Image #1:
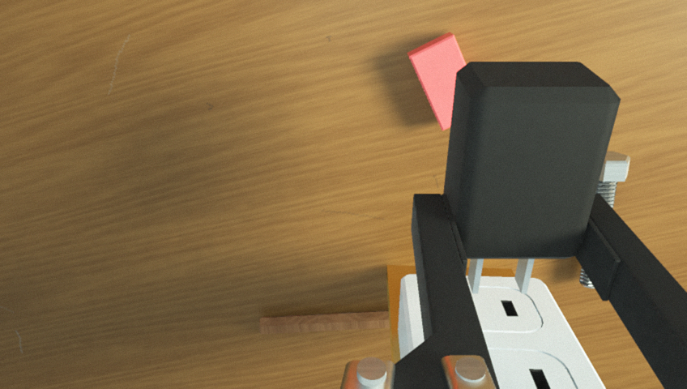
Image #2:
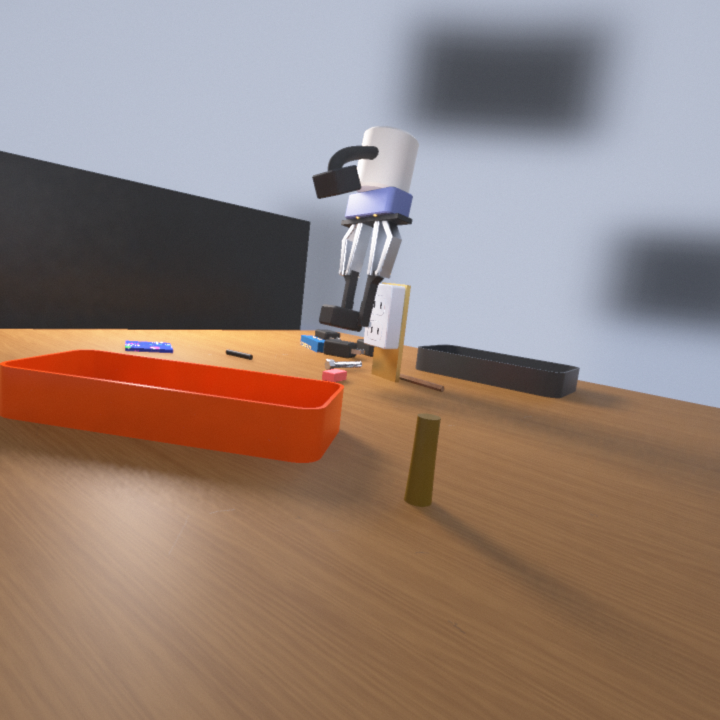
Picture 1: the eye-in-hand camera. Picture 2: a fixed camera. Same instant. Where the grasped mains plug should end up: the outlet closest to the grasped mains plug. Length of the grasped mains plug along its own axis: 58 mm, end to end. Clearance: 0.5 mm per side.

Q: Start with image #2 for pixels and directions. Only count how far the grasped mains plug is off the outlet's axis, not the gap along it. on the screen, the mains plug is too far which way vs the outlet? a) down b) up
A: b

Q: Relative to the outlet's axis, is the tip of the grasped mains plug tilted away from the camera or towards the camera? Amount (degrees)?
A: Away, 1 deg

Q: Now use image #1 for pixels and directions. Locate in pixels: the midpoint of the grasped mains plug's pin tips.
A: [496, 286]

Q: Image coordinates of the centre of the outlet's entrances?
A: [486, 307]

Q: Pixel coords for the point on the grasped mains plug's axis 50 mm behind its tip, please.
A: [528, 109]

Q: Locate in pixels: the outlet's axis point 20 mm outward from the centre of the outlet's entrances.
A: [495, 244]

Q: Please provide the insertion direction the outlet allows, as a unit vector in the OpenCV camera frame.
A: [-0.01, 0.93, 0.37]

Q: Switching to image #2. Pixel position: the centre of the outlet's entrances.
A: [374, 330]

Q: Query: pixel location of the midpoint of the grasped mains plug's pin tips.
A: [367, 324]

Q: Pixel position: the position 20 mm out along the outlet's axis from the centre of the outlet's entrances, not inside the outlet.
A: [360, 329]

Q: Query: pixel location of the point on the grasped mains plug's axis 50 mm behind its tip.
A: [332, 315]

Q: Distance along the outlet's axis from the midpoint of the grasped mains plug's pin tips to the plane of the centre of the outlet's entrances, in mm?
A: 10.7 mm

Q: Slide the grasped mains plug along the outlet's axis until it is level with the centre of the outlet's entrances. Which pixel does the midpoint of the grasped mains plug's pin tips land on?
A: [375, 325]

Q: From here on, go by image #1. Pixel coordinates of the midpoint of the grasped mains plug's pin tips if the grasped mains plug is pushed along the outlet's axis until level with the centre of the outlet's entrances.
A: [491, 320]

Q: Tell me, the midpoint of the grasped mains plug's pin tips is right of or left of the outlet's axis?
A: Right

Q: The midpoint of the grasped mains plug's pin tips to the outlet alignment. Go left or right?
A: Left
